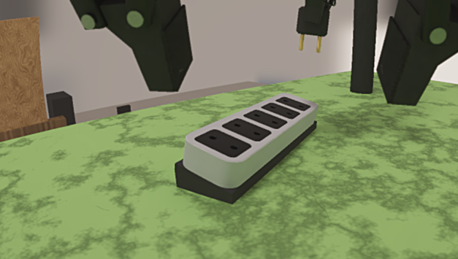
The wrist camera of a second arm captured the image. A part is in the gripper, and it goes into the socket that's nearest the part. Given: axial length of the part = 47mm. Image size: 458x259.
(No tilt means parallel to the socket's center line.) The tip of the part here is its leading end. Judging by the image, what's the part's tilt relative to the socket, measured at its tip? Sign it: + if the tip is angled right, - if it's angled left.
8°
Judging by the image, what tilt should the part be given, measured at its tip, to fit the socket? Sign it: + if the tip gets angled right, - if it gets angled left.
-8°
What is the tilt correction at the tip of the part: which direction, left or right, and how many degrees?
Left, 8°
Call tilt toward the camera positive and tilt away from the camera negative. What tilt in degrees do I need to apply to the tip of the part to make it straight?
-6°
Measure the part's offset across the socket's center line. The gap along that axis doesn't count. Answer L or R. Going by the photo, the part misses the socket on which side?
R
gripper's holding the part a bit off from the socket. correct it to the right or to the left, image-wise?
to the left
